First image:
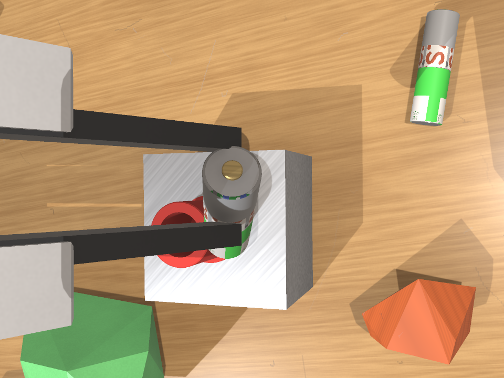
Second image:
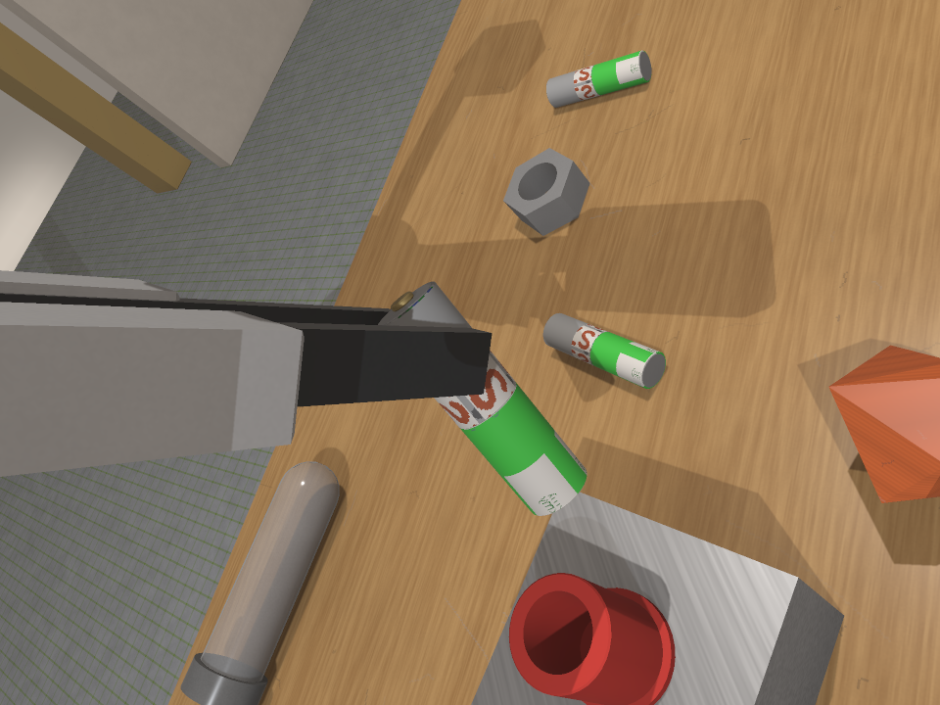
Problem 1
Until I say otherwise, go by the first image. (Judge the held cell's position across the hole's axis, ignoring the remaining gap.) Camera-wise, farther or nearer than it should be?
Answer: Nearer
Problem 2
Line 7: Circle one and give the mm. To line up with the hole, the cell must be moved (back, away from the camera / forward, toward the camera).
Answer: Back, away from the camera, 26.2 mm
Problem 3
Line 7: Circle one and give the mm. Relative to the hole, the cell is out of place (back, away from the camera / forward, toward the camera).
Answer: Forward, toward the camera, 26.2 mm
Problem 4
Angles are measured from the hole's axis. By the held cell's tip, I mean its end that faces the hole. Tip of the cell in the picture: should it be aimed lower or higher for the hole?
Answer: higher
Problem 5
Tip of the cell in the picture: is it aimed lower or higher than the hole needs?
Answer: lower
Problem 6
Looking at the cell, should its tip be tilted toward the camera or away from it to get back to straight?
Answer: toward
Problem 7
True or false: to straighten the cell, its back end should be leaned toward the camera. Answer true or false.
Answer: false
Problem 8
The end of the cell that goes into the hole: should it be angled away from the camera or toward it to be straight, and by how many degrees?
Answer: Toward the camera, 27°
